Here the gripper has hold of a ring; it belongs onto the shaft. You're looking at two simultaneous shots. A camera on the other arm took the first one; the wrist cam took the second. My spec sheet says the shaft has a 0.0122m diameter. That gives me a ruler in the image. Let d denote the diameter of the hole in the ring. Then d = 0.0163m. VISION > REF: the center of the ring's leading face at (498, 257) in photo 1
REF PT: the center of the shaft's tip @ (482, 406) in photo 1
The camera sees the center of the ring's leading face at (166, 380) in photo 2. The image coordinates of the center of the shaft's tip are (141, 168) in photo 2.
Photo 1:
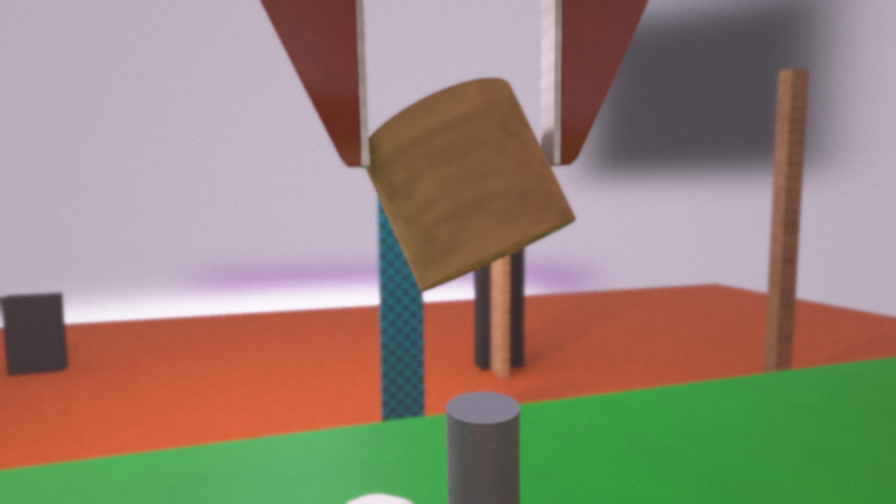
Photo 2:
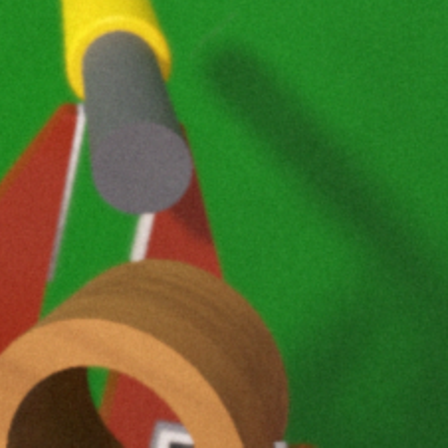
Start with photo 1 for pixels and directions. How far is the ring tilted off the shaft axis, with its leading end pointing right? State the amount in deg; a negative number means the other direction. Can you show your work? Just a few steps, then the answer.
Leading end at (498, 257)
20 mm back along its center line: (438, 130)
If it were straight, that would be at (497, 109)
The difference has a component of 60.3 px left
At about 7.21 px/mm, that's 60.3 / 7.21 = 8.4 mm
Its tail end leans asin(8.4 / 20) = 25° that way, so its leading end points right
So: 25
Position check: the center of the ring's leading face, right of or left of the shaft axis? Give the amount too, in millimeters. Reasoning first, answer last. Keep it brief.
Leading end at (498, 257), shaft at (482, 406)
Gap along the axis ≈ 26.2 mm
Pushed straight on, it lands at (499, 435)
Its miss has a component of 16.6 px right
Scale that way ≈ 6.45 px/mm
Offset = 16.6 / 6.45 = 2.6 mm
So: right, 2.6 mm
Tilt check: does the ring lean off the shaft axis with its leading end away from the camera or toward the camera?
toward
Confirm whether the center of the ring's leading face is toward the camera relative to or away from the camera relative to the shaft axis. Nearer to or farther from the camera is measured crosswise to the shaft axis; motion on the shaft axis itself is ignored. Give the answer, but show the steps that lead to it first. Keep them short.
Photo 1: leading end at (498, 257), shaft at (482, 406)
Photo 2: leading end at (166, 380), shaft at (141, 168)
Let g be the gap along the axis, d the offset away from photo 1's camera, and s the offset to the right in photo 1
s ≈ 2.6 mm
In photo 1 it looks 19.9 mm out along the axis: 0.91 g + 0.41 d - 0.01 s = 19.9
In photo 2 it looks 20.2 mm out along the axis: 0.43 g - 0.8 d + 0.41 s = 20.2
Solving: g = 26.3 mm, d = -9.8 mm
So: toward
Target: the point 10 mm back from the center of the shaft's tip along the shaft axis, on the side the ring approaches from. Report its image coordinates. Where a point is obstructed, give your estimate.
(482, 348)
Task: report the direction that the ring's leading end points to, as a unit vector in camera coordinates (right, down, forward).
[0.42, 0.90, -0.09]
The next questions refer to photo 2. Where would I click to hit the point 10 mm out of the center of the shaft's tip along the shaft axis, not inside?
(150, 207)
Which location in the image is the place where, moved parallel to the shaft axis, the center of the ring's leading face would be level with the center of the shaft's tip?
(140, 243)
